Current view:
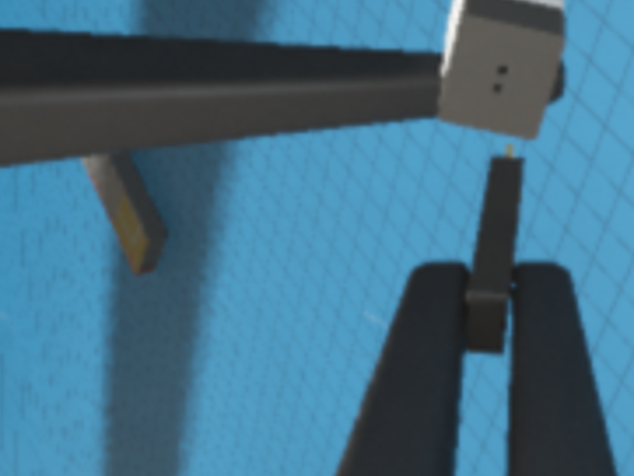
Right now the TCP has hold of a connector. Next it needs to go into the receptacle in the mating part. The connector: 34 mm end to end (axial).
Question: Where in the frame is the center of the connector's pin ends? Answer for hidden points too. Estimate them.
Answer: (509, 157)
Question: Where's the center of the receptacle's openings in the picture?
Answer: (500, 80)
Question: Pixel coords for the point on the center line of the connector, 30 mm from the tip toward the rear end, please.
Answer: (488, 303)
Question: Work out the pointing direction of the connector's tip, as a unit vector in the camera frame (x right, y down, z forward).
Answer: [0.02, -0.42, 0.91]
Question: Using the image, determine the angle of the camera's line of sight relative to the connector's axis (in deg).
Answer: 25 degrees
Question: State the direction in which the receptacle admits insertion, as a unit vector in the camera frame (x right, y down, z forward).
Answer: [-0.02, -0.57, 0.82]
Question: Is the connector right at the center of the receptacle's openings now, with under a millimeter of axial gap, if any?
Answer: no
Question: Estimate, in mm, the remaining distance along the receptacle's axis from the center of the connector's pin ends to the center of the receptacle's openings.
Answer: 12.6 mm
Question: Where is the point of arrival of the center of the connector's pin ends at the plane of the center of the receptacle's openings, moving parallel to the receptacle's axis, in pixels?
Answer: (510, 96)
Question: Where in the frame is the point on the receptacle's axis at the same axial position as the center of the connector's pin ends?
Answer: (498, 140)
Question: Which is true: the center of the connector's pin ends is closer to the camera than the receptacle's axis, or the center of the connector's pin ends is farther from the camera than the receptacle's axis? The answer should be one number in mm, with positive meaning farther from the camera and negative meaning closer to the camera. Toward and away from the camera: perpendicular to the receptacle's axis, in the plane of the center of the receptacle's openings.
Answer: +2.2
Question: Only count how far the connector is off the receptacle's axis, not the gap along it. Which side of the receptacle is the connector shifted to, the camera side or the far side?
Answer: The far side, 2.2 mm.
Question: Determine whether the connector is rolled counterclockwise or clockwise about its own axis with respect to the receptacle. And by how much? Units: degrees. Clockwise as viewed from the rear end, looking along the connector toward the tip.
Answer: Hard to tell from this view: somewhere between 5 degrees clockwise and 28 degrees counterclockwise. A closer look or another angle would help.
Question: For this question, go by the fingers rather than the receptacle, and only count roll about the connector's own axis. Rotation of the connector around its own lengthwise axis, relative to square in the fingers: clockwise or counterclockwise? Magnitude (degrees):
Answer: Unclear from this view: probably between 25 degrees clockwise and 9 degrees counterclockwise. A closer look or another angle would help.
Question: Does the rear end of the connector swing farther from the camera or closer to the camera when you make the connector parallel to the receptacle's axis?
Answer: farther
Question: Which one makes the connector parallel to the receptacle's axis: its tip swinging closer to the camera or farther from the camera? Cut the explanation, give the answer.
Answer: closer
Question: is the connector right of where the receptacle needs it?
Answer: yes
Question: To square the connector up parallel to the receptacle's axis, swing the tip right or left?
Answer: left
